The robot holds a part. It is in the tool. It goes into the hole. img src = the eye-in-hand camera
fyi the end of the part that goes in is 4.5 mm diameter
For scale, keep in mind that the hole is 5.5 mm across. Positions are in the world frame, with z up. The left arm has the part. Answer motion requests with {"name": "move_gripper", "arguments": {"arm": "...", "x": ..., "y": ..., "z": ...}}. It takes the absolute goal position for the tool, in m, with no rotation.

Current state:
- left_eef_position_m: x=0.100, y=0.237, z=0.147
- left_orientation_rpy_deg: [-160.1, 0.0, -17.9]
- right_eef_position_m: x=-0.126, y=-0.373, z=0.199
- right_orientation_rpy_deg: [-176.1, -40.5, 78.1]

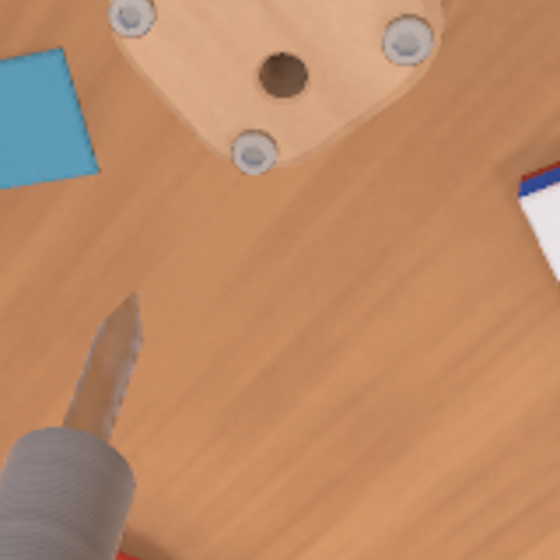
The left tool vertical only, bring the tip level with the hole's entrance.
{"name": "move_gripper", "arguments": {"arm": "left", "x": 0.100, "y": 0.237, "z": 0.105}}
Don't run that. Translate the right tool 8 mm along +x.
{"name": "move_gripper", "arguments": {"arm": "right", "x": -0.118, "y": -0.373, "z": 0.199}}
